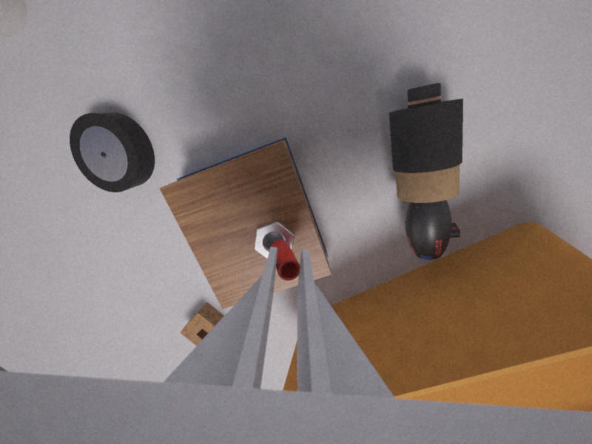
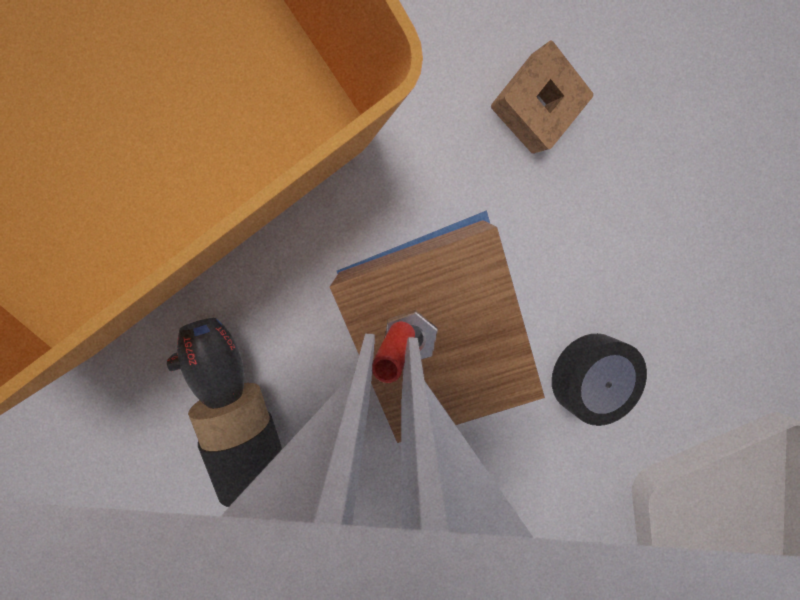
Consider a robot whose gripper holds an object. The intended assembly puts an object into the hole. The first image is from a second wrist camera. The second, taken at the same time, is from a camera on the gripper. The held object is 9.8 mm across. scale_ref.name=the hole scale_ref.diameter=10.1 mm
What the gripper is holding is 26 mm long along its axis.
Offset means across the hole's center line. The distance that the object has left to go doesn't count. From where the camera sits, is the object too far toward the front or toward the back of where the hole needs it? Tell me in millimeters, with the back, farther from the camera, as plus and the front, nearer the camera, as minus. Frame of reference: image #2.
-3.1 mm
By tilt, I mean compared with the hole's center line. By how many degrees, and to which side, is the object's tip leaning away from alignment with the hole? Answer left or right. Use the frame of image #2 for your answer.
11 degrees, right
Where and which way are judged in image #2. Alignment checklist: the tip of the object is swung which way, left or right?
right
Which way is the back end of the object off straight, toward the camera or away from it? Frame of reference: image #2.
Away from the camera, by 3°.
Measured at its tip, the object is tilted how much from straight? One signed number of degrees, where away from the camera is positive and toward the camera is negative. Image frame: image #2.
-3°
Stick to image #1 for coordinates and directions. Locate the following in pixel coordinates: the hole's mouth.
[274, 242]
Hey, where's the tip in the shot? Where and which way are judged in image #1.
[280, 248]
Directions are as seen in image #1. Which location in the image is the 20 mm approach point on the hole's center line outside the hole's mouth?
[270, 259]
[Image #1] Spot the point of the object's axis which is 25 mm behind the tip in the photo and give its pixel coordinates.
[288, 268]
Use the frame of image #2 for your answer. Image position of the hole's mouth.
[410, 339]
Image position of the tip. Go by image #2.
[401, 333]
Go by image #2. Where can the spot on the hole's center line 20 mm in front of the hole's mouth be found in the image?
[411, 363]
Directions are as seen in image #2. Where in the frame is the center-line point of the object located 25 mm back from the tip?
[387, 367]
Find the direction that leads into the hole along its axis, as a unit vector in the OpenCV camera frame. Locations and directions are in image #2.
[0.00, -0.31, 0.95]
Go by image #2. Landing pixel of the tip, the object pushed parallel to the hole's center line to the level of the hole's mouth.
[401, 332]
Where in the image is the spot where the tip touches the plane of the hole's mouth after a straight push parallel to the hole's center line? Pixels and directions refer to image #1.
[280, 247]
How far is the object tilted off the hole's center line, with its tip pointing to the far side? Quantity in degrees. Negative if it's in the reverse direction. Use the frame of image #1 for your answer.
5
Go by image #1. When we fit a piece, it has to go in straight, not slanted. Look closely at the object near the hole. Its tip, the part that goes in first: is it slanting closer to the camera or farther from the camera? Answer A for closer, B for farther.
B
